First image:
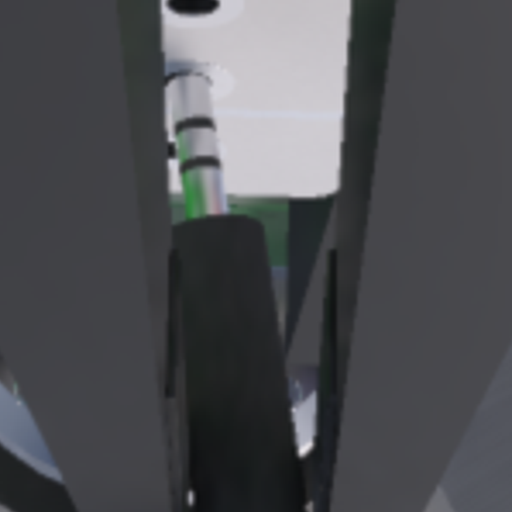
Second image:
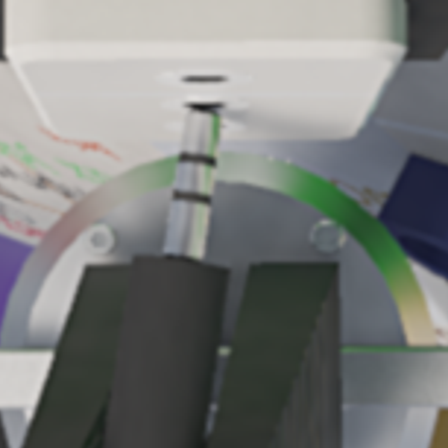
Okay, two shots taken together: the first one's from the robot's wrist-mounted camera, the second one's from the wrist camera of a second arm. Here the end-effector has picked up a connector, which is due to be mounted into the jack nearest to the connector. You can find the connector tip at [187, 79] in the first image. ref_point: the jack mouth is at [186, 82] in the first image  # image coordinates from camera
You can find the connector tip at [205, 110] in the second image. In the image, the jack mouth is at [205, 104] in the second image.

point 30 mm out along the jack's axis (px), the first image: [180, 428]
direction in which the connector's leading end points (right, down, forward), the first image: [-0.14, -0.96, 0.24]
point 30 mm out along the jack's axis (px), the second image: [206, 441]
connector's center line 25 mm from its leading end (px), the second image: [163, 384]
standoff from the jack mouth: 0.3 mm
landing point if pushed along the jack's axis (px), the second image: [205, 106]
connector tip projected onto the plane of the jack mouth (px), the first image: [187, 75]

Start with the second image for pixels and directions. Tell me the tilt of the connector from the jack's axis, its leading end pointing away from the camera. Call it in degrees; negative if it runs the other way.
-1

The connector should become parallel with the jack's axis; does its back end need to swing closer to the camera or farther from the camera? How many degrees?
closer, 1 degree

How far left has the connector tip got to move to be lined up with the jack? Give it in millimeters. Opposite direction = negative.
0.0

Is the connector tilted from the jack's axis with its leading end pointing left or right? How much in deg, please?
right, 9 degrees

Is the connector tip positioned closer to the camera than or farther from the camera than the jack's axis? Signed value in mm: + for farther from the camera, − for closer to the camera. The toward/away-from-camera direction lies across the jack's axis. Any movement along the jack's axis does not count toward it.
+1.2

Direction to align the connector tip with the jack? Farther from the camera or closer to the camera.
closer
